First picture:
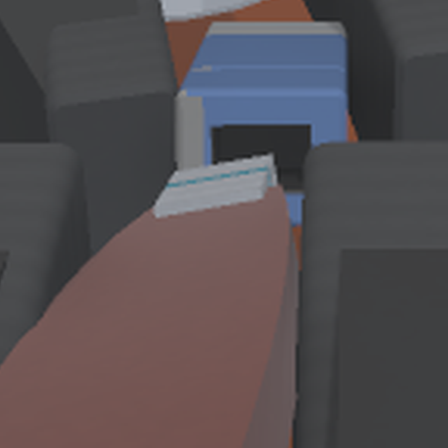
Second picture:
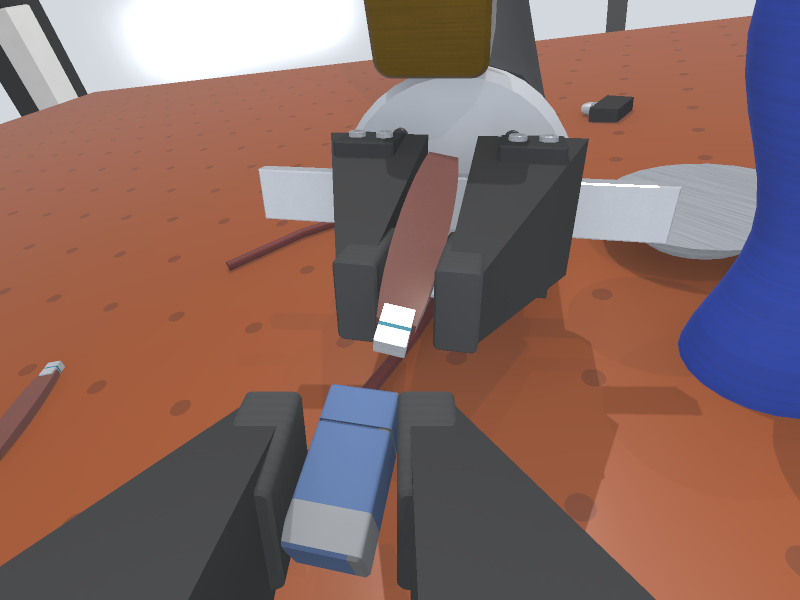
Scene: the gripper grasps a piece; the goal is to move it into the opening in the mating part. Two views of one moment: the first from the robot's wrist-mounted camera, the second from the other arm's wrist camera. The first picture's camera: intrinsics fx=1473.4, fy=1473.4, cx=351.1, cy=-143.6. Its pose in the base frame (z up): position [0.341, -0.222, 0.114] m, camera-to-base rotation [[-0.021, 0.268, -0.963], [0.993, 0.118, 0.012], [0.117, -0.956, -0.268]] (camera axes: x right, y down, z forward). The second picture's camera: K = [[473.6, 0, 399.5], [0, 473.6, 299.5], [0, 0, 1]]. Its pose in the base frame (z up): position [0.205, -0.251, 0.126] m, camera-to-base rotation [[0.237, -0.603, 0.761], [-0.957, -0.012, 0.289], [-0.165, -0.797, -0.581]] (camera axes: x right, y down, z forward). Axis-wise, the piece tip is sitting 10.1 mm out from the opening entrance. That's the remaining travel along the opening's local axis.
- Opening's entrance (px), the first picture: (261, 159)
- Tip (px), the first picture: (230, 193)
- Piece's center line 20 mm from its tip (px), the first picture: (182, 306)
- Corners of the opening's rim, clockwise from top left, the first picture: (213, 127), (309, 127), (309, 191), (214, 191)
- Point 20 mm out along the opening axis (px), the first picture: (238, 269)
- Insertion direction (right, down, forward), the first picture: [0.00, -0.08, 1.00]
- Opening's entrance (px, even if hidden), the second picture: (368, 401)
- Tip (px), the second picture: (388, 349)
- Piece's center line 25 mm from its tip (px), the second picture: (417, 248)
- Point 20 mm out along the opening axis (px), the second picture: (394, 309)
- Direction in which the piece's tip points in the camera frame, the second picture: [-0.22, 0.78, -0.59]
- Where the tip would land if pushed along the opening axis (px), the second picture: (375, 399)
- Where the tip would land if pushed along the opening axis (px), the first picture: (242, 146)
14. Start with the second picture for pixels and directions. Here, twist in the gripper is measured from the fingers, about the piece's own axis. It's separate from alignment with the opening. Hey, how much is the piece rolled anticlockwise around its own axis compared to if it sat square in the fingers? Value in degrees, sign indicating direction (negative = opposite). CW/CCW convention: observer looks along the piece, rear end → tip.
10
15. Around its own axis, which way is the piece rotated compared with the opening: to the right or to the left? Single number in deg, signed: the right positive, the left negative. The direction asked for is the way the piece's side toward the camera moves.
10
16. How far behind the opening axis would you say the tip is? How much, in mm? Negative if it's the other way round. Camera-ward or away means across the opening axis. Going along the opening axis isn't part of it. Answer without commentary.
-1.2
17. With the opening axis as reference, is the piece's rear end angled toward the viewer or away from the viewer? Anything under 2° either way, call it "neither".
Toward
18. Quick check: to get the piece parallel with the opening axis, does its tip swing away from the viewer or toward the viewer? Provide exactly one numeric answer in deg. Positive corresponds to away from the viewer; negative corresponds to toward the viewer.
-3
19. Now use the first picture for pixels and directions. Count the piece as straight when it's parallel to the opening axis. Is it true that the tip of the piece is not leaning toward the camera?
Yes
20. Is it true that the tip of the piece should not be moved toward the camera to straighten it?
No
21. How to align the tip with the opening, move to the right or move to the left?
Right
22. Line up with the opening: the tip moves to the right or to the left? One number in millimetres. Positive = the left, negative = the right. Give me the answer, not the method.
-1.4
